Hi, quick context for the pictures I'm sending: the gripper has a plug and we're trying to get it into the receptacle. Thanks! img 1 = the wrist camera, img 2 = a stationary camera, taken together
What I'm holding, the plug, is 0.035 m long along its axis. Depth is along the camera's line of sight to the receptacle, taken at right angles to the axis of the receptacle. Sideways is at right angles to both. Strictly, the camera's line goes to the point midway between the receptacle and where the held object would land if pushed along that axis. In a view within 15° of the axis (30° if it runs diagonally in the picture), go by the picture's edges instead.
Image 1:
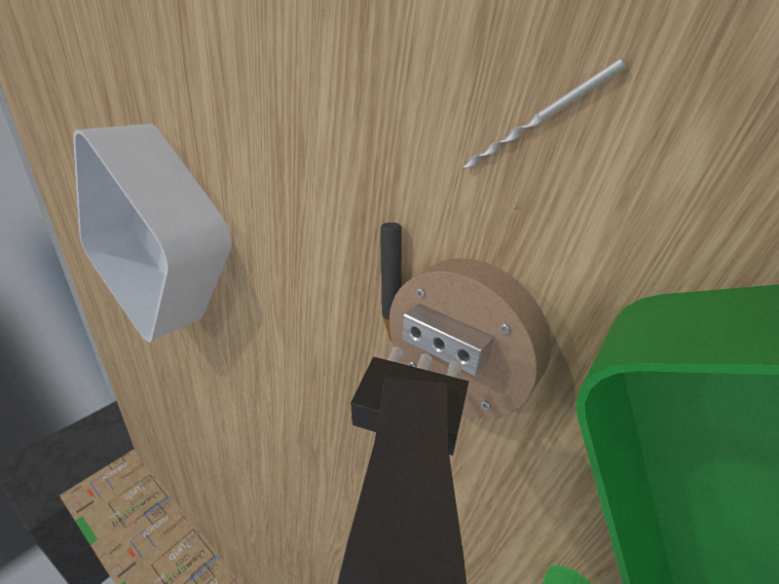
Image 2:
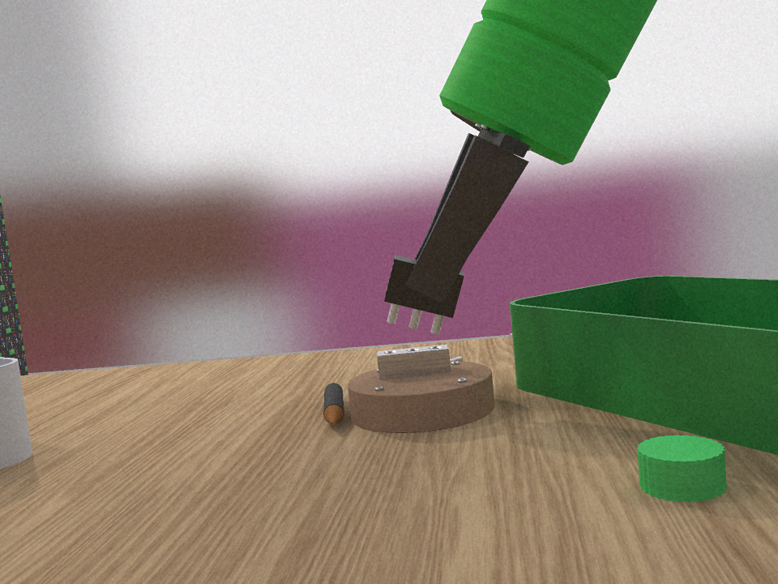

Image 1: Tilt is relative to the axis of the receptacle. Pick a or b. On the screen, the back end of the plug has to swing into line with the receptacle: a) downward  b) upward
b

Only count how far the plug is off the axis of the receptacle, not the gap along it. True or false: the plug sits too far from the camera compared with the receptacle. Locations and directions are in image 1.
False

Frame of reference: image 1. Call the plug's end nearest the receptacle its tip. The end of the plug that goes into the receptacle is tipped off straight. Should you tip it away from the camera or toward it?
toward
